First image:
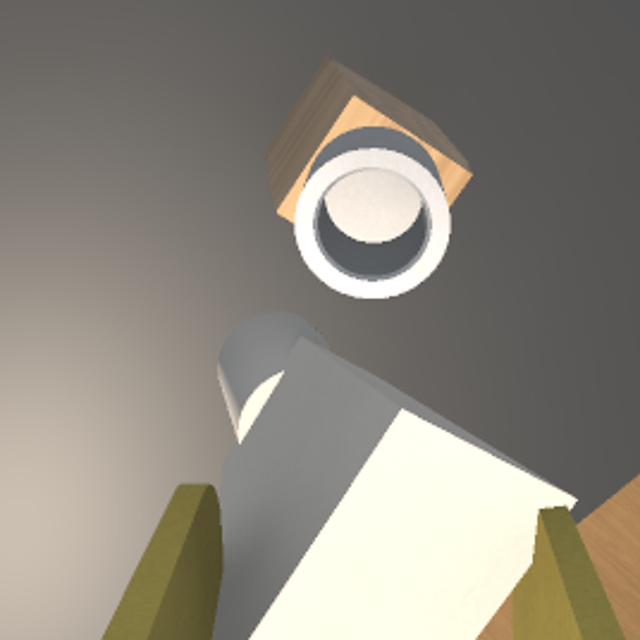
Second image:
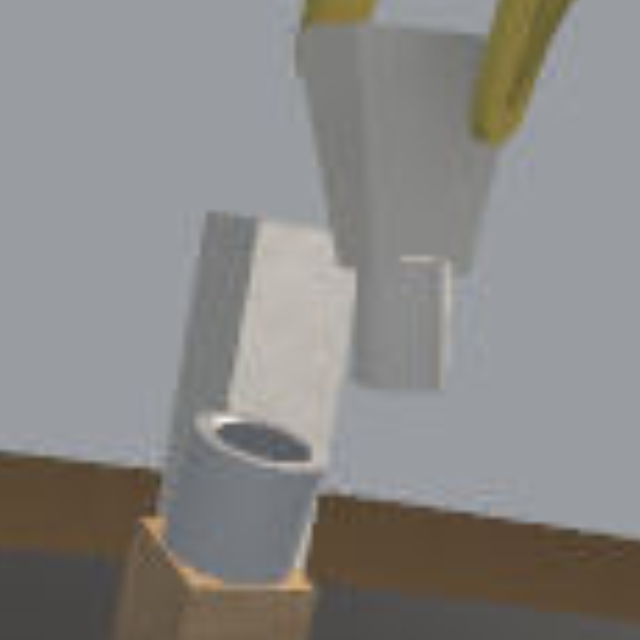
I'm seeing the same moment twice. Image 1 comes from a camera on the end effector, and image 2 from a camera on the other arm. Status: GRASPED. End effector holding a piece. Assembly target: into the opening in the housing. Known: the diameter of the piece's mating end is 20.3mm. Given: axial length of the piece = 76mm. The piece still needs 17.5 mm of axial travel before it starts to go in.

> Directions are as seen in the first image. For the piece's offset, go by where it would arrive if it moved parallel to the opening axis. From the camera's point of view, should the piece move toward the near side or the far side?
Toward the near side.
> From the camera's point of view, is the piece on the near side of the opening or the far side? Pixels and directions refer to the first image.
The far side.
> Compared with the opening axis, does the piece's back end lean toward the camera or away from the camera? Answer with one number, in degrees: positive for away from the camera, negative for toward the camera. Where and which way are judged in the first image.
-4
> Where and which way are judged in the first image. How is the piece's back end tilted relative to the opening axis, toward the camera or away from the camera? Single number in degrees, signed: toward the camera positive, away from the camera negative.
+4
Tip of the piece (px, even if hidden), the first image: (272, 363)
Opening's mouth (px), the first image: (372, 225)
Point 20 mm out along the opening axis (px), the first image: (371, 254)
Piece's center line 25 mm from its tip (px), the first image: (299, 420)
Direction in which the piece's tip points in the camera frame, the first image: [-0.27, -0.37, 0.89]
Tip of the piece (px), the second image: (398, 384)
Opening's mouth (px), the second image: (261, 439)
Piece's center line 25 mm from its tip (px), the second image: (403, 269)
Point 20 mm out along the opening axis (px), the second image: (287, 352)
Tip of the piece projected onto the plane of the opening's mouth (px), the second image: (373, 456)
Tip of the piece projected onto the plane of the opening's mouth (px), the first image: (282, 328)
